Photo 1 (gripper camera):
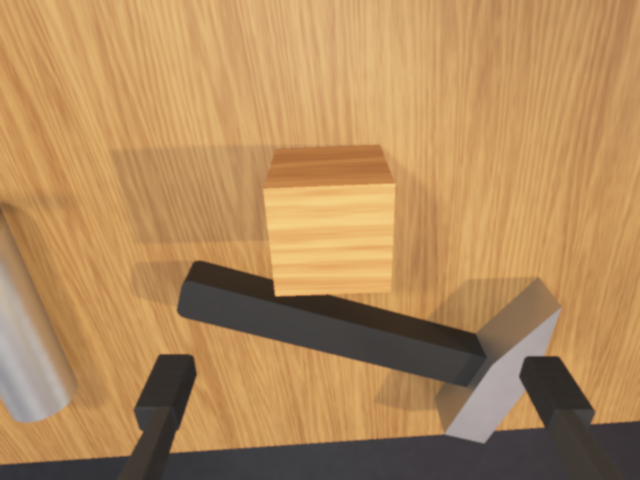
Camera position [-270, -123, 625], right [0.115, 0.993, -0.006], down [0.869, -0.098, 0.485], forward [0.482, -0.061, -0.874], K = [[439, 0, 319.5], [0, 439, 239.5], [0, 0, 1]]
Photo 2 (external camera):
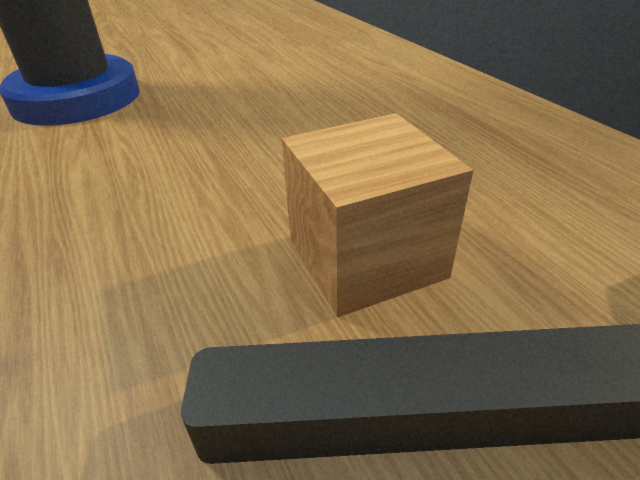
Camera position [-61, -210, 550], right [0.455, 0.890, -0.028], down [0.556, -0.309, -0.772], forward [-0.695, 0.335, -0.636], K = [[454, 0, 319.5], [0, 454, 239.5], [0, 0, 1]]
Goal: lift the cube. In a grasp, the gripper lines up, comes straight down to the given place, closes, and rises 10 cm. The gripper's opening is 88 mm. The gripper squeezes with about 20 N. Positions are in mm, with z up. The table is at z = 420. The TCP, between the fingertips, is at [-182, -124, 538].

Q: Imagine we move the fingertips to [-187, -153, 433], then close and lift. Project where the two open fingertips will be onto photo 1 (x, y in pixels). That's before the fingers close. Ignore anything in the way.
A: [188, 200] and [372, 201]

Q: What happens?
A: A finger hits the cube on the way in.
